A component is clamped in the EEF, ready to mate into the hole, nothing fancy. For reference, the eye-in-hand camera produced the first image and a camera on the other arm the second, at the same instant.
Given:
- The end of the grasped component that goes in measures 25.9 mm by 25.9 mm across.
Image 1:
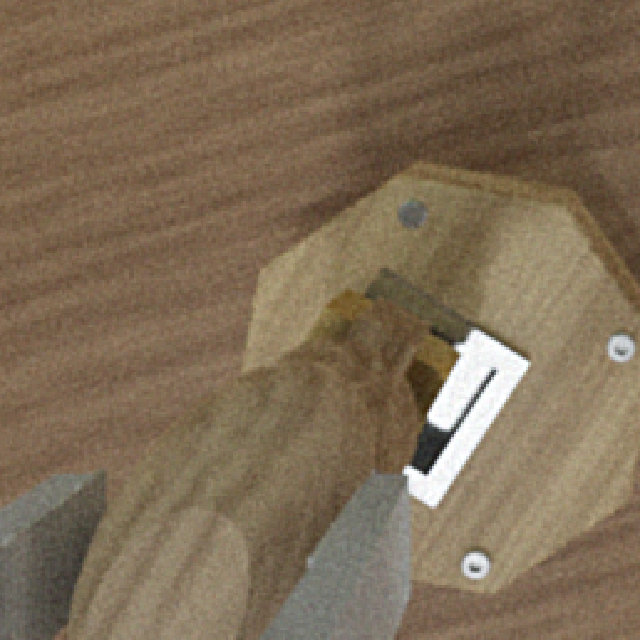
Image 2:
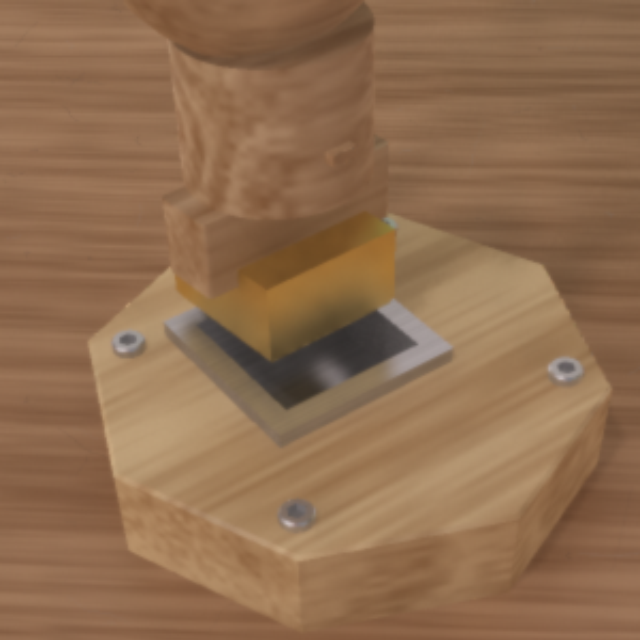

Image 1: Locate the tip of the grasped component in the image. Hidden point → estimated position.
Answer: (375, 376)
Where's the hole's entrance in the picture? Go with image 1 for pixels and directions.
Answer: (406, 389)
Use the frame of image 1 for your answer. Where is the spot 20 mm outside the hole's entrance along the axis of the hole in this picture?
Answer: (378, 437)
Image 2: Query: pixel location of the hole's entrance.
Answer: (306, 334)
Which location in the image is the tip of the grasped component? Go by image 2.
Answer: (284, 300)
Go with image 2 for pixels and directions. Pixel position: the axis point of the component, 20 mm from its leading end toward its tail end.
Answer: (279, 190)
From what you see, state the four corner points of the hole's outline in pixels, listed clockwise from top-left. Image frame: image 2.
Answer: (196, 324), (324, 265), (418, 344), (286, 410)
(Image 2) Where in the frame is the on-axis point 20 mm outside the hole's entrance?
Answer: (302, 230)
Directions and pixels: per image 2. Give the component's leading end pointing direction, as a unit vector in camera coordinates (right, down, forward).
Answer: [0.02, 0.67, 0.75]
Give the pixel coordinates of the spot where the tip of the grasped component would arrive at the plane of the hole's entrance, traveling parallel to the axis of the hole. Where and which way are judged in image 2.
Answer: (285, 313)
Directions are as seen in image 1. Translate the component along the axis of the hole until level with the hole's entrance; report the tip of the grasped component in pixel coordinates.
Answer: (379, 370)
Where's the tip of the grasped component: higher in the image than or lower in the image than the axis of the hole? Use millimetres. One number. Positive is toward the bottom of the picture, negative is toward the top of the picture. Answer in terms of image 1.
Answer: -4
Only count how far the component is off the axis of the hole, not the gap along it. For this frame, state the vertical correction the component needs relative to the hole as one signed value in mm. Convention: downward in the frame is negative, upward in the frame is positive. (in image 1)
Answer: -4 mm
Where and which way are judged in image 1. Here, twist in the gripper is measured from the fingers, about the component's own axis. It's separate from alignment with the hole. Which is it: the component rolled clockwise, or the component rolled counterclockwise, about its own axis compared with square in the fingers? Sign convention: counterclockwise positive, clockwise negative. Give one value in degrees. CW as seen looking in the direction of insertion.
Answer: -30
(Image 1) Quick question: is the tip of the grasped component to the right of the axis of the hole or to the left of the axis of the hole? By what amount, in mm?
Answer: 5 mm left
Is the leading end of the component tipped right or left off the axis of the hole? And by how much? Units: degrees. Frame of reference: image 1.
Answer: 1° right
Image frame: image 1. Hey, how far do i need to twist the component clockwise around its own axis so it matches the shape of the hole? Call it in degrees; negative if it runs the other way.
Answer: 4
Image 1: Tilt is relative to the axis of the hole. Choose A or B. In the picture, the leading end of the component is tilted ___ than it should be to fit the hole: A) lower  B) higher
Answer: A
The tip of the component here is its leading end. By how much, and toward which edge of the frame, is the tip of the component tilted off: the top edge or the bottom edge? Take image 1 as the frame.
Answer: 3° toward the bottom edge
